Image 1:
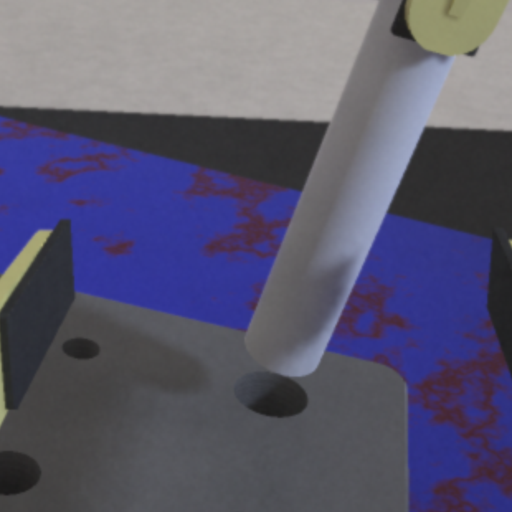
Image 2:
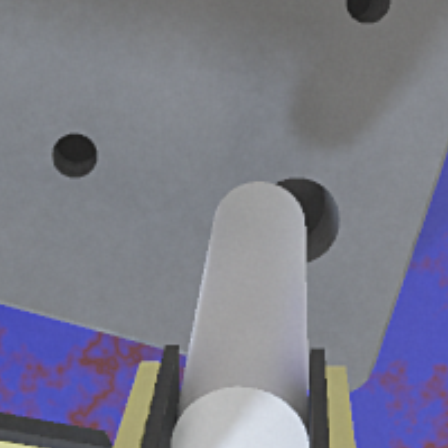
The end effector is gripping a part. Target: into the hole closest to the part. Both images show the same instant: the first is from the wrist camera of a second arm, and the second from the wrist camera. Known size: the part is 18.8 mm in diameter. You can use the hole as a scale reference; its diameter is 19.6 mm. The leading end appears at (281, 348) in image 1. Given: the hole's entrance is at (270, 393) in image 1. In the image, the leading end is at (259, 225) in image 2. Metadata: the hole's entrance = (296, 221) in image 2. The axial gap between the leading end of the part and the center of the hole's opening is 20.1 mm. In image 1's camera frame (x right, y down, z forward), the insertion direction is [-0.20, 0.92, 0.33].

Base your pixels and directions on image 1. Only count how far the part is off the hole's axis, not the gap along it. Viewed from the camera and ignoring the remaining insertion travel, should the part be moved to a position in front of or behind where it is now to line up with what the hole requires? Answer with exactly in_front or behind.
behind
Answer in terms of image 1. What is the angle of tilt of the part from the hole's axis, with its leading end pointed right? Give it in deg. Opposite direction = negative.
-8
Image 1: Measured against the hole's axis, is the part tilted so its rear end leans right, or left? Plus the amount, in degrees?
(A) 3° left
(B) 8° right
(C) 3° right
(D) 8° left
B
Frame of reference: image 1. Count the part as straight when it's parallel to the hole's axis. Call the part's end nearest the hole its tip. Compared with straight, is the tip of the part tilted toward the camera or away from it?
The tip is tilted 5° away from the camera.
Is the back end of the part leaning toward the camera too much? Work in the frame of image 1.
Yes
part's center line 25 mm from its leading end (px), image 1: (316, 266)
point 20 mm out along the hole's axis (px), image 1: (286, 326)
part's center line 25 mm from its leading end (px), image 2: (255, 265)
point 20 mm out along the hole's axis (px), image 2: (308, 240)
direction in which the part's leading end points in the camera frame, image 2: [0.02, -0.30, 0.95]
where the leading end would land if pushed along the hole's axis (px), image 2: (249, 207)
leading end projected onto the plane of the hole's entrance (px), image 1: (265, 418)
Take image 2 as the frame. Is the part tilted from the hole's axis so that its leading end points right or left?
right
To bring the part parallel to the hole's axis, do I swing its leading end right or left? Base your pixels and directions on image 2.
left
